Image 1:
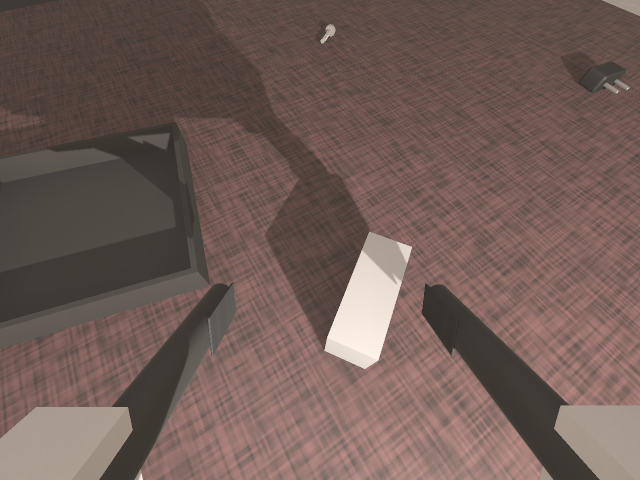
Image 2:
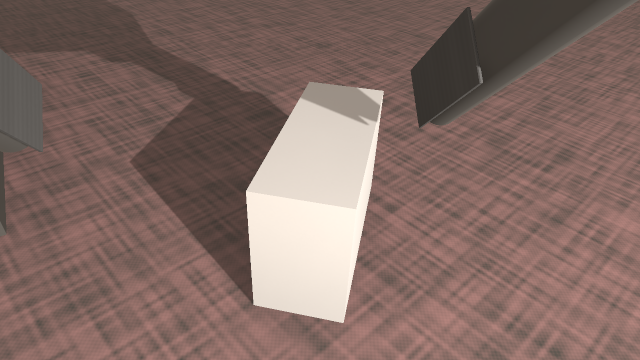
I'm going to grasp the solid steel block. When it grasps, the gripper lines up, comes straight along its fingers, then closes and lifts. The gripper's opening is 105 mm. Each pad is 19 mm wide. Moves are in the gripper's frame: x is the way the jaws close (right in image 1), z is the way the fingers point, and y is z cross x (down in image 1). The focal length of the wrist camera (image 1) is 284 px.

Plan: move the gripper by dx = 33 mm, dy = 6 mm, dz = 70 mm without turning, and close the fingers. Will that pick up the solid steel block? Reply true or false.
true

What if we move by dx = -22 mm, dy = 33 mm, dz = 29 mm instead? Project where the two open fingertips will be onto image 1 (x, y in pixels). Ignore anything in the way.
(216, 321) and (370, 322)

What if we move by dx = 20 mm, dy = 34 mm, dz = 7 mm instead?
(274, 343) and (445, 343)
